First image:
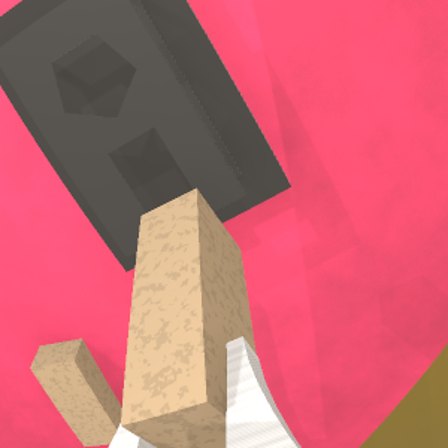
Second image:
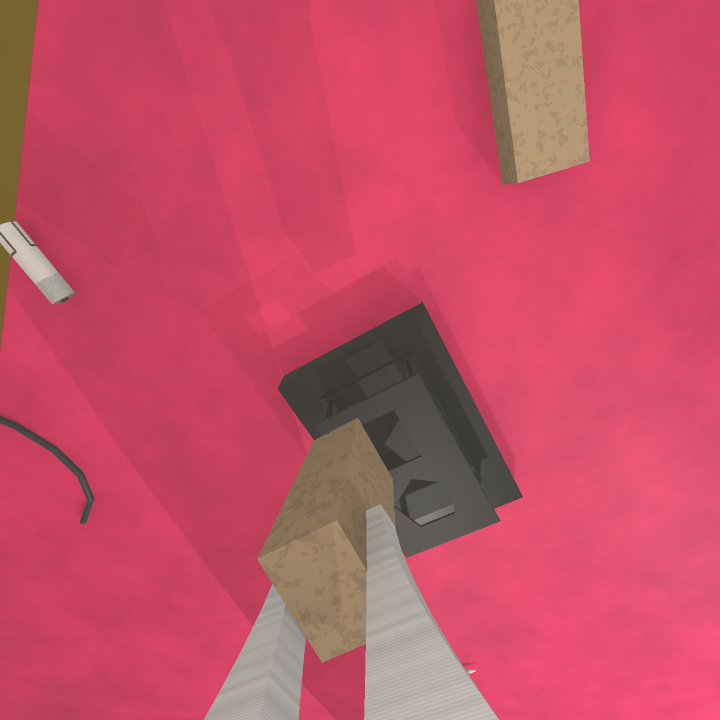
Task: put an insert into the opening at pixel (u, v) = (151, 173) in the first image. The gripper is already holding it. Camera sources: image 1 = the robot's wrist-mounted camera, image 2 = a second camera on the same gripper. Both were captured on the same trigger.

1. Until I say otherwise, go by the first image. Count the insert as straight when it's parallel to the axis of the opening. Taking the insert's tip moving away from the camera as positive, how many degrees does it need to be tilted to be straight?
12°
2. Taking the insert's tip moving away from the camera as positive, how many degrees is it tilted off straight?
-12°
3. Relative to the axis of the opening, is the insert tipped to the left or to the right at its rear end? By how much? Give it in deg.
right, 5°
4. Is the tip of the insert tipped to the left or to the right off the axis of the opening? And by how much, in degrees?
left, 5°
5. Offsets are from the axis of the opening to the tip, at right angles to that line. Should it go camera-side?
Yes.
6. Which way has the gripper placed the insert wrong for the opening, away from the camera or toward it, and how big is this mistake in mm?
Away from the camera, 9 mm.
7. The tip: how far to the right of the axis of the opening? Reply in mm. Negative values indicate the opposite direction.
22
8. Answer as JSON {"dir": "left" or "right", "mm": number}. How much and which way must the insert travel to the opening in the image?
{"dir": "left", "mm": 22}
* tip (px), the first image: (192, 233)
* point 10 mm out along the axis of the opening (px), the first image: (148, 180)
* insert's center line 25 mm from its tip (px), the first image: (193, 277)
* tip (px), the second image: (353, 459)
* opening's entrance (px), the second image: (388, 442)
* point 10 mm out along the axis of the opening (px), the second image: (389, 452)
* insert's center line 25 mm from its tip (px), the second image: (349, 483)
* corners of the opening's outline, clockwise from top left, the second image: (354, 428), (393, 409), (421, 456), (384, 473)
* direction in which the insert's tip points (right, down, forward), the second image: [0.06, -0.15, 0.99]
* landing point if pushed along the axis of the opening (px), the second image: (355, 422)
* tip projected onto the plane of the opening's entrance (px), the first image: (194, 200)
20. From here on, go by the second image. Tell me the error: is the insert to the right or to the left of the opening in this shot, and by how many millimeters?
To the left, 19 millimeters
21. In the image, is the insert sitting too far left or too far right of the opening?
Left
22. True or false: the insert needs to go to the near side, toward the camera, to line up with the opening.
False
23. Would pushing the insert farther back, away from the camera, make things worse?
No
